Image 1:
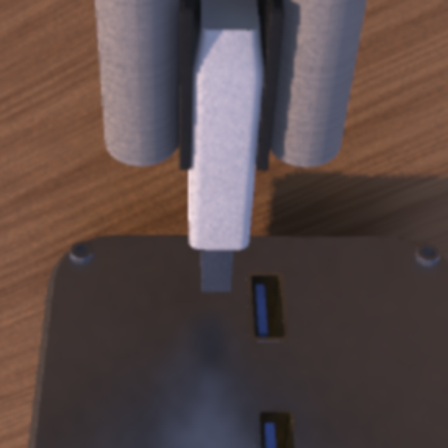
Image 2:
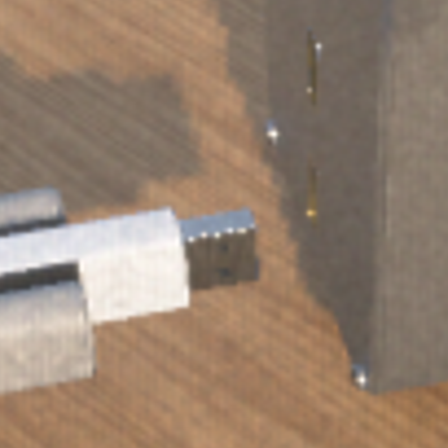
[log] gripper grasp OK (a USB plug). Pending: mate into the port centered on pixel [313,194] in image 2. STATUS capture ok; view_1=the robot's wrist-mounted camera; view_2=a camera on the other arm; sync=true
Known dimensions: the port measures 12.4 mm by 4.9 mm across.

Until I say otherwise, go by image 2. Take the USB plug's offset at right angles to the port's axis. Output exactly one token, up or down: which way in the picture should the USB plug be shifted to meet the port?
up
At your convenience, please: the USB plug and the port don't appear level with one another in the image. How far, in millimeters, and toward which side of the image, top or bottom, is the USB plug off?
Toward the bottom, 6.2 mm
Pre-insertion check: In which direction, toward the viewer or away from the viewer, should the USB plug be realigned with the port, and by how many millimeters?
Away from the viewer, 6.5 mm
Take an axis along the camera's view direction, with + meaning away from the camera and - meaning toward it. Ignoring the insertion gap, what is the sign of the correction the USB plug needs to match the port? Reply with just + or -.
+
